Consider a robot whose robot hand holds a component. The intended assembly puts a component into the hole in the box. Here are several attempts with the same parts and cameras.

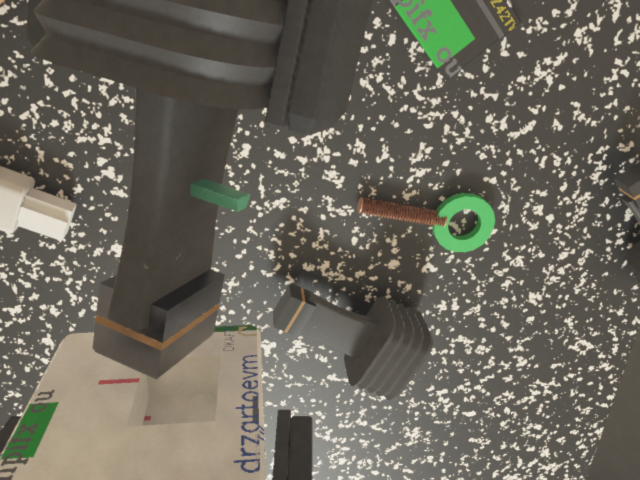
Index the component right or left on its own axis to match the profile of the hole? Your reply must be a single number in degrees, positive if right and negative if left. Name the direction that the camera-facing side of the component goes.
27

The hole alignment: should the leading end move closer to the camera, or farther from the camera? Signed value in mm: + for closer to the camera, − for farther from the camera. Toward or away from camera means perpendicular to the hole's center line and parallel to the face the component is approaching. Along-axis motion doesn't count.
-2.7

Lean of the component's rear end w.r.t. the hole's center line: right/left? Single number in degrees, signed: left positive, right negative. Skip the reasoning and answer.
-12

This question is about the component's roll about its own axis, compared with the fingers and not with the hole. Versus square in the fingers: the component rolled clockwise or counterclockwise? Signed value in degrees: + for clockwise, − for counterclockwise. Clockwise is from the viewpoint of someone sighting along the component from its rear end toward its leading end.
1

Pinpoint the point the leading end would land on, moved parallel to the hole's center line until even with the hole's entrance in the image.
x=162, y=401

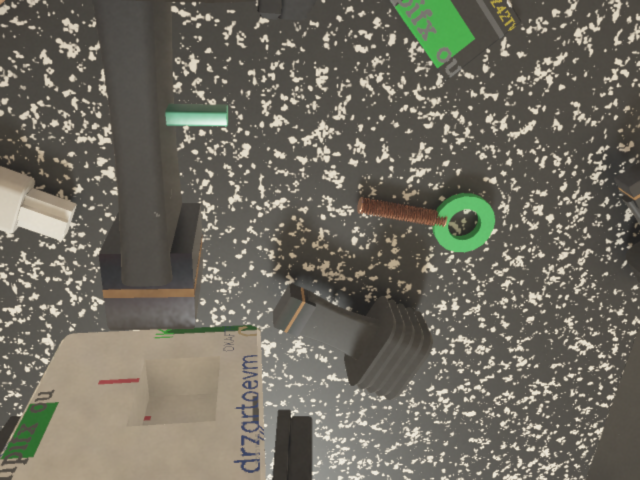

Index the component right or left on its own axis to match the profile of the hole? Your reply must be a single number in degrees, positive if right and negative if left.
0

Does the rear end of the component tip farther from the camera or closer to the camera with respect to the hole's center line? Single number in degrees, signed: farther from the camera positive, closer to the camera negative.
-4

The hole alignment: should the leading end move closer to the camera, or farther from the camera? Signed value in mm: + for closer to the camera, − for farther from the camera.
-7.1

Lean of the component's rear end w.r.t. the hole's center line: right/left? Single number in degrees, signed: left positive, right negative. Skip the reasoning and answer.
-1

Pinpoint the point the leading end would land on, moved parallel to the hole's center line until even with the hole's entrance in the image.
x=172, y=419

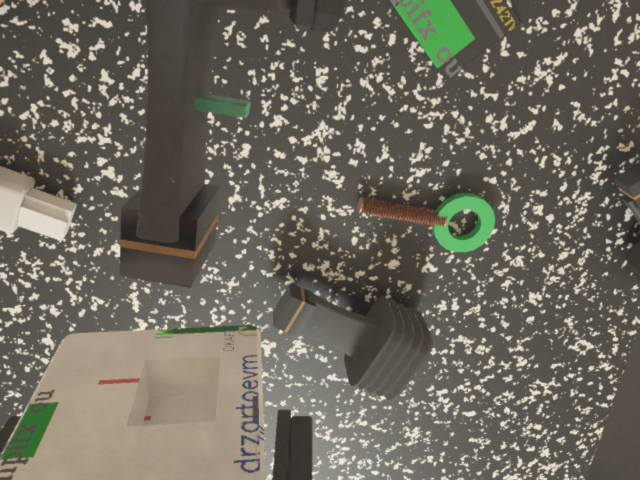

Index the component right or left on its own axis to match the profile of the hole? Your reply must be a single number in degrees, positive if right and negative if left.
9

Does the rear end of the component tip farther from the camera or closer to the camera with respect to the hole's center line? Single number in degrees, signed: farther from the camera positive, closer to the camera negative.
-3

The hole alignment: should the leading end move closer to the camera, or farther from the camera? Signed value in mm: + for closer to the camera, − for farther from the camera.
4.9

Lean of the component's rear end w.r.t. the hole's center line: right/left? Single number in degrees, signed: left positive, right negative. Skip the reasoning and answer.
-8

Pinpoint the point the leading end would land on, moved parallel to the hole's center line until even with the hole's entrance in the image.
x=180, y=368

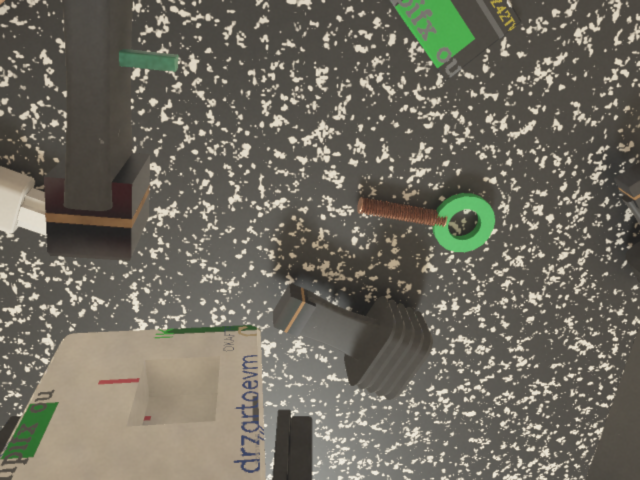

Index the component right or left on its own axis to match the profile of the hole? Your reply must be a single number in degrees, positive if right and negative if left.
0

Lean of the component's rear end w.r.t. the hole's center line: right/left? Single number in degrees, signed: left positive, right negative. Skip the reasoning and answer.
-7

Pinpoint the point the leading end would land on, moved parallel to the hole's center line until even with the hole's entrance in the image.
x=123, y=389

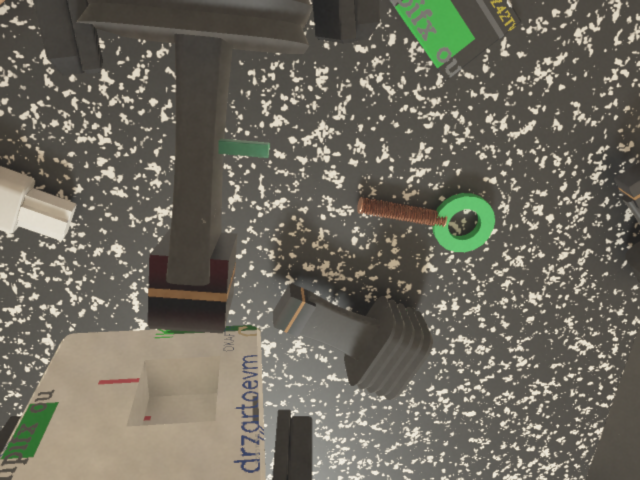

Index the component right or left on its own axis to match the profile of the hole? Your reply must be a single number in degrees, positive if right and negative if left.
3

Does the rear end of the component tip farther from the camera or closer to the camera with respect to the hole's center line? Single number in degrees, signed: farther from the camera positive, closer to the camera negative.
6

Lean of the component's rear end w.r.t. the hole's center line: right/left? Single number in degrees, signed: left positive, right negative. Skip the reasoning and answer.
-7

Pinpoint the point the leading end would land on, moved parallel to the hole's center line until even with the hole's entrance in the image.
x=199, y=387

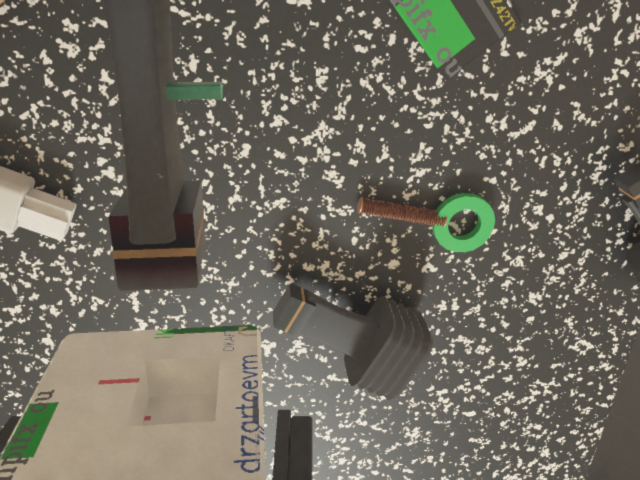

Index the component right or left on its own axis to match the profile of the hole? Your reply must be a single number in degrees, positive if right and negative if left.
0

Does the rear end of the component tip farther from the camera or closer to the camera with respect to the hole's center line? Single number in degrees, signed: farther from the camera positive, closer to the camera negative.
0

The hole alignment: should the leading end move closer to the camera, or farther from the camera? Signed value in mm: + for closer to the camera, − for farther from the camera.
0.0

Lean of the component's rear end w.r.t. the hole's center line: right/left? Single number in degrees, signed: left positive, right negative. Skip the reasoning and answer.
0

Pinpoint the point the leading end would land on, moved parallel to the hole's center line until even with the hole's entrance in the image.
x=177, y=388
